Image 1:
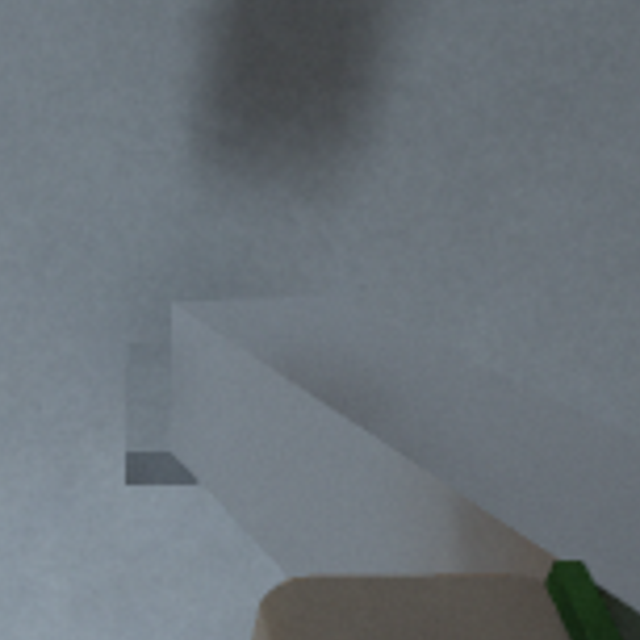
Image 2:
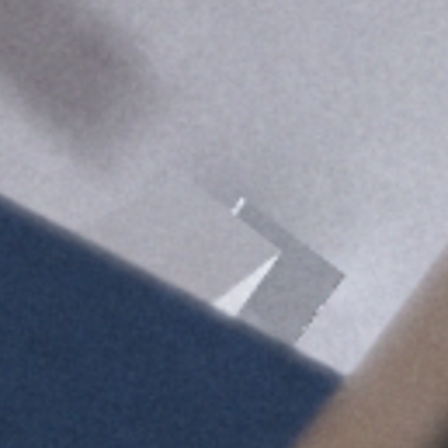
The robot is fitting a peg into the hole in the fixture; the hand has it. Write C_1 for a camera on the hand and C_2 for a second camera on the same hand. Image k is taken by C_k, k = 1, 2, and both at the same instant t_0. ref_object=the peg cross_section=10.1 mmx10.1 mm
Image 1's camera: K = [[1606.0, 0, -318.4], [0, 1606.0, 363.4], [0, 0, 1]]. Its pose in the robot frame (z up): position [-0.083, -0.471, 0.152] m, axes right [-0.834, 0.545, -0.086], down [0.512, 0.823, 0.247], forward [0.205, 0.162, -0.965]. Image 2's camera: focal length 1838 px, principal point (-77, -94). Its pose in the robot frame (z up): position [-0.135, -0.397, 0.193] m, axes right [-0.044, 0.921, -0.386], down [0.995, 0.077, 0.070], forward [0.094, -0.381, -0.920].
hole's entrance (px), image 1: (201, 413)
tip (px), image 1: (248, 374)
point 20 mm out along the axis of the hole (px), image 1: (278, 506)
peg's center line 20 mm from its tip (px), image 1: (347, 444)
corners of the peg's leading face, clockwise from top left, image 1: (171, 301), (328, 296), (324, 446), (170, 450)
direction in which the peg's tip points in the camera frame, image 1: [0.08, -0.18, 0.98]
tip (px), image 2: (198, 259)
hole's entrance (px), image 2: (258, 283)
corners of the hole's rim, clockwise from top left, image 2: (241, 197), (345, 274), (275, 369), (174, 292)
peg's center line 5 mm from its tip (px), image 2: (180, 271)
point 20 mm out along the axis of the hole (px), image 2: (201, 351)
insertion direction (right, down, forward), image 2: [0.39, -0.07, 0.92]
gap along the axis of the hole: 7.5 mm
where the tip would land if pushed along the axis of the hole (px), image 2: (220, 238)
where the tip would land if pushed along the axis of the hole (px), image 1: (221, 347)

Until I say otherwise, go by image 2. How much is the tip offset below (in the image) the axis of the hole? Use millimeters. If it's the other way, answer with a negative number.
-3.6

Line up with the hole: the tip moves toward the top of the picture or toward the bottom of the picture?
down

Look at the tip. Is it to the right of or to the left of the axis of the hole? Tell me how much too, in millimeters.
left, 3.4 mm

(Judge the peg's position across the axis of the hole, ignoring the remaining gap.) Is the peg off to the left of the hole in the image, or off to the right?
It's off to the left.

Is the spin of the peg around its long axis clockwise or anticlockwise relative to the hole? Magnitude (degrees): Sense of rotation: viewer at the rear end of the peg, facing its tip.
0.0°

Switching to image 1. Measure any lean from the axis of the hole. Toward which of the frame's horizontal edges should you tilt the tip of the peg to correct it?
Toward the top edge

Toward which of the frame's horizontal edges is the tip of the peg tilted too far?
Toward the bottom edge
